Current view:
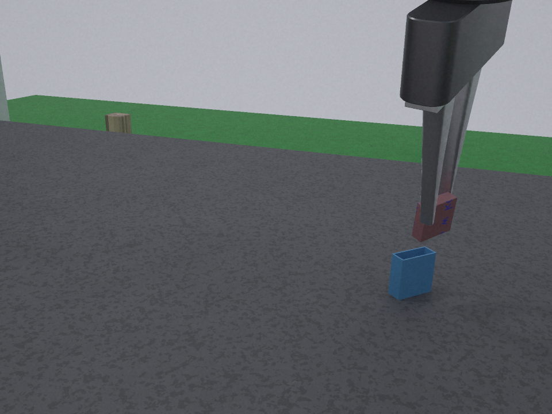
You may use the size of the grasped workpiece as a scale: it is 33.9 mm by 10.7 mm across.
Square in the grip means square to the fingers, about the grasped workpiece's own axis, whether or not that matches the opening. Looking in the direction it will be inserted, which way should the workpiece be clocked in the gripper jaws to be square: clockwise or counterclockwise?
Counterclockwise
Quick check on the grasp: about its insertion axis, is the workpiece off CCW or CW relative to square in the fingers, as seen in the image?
CW
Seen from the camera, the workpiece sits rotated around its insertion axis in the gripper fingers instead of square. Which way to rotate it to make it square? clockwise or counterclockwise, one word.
counterclockwise
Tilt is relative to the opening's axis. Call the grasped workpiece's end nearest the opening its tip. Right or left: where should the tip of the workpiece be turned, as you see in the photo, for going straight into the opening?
right
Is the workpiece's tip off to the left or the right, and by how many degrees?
The left, 3°
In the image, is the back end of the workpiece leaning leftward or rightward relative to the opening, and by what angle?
Rightward, 3°
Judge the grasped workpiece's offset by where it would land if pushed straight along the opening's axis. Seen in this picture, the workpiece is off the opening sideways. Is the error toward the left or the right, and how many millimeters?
Toward the right, 11.9 mm
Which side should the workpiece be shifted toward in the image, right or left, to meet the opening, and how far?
Left, 11.9 mm
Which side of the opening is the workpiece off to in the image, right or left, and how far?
Right, 11.9 mm
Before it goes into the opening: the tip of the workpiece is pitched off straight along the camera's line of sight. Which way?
Away from the lens
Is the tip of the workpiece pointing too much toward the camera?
No
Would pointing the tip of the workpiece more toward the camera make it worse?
No
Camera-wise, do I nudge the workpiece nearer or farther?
farther
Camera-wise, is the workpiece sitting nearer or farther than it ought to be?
nearer
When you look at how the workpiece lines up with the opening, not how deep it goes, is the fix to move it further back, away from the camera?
Yes
